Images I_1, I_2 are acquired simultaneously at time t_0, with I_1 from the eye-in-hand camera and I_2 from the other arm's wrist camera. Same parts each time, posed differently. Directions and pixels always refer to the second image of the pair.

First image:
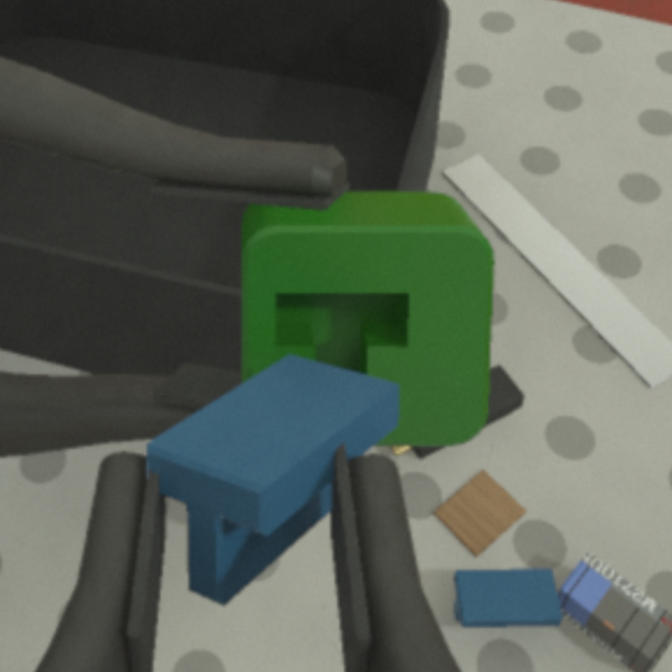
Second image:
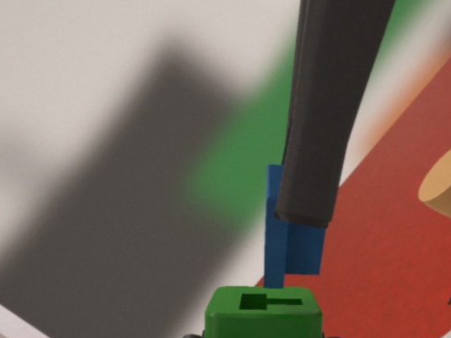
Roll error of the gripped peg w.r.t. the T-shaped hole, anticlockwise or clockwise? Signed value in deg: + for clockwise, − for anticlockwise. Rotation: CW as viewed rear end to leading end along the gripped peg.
0
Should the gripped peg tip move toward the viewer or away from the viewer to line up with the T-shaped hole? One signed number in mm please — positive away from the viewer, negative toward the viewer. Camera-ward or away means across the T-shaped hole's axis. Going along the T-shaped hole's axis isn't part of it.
0.1
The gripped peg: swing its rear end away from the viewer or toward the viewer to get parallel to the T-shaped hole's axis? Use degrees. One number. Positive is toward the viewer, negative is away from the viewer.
-34
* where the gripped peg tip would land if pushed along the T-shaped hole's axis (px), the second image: [290, 302]

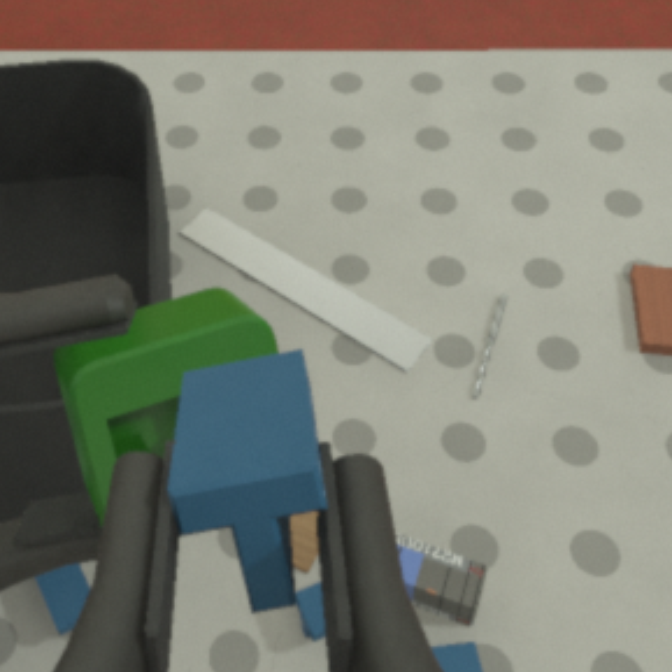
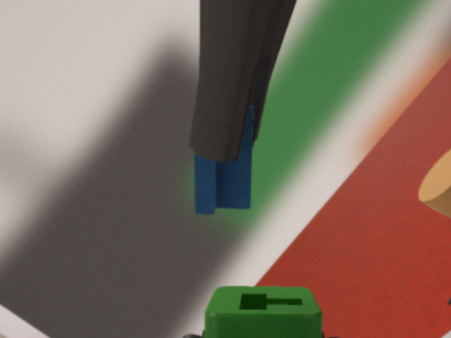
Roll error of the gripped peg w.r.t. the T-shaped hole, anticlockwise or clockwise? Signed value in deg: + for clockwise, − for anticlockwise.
-1
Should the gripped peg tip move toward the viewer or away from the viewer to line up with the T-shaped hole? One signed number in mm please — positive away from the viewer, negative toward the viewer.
-7.7
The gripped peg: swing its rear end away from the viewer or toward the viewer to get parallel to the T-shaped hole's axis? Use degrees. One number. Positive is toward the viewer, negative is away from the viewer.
-18
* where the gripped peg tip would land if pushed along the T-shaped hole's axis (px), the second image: [223, 294]

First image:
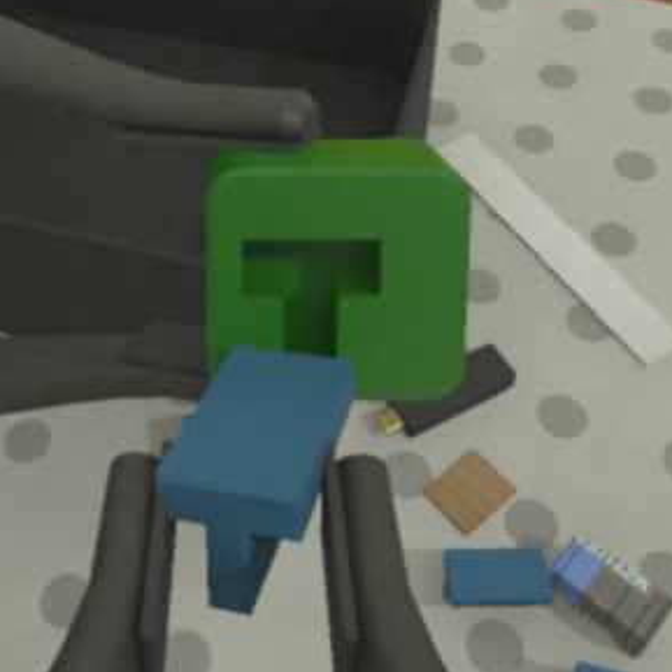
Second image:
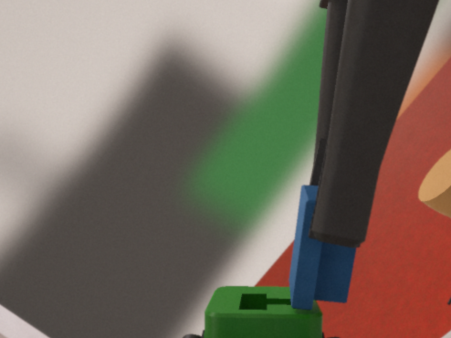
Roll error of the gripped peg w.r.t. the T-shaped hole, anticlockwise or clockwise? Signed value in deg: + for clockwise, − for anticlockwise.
0
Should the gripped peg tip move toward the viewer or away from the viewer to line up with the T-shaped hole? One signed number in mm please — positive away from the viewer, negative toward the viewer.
0.9
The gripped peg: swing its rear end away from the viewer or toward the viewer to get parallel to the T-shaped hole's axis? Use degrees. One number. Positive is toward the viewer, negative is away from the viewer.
-16
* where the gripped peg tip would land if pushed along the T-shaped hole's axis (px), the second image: [317, 303]
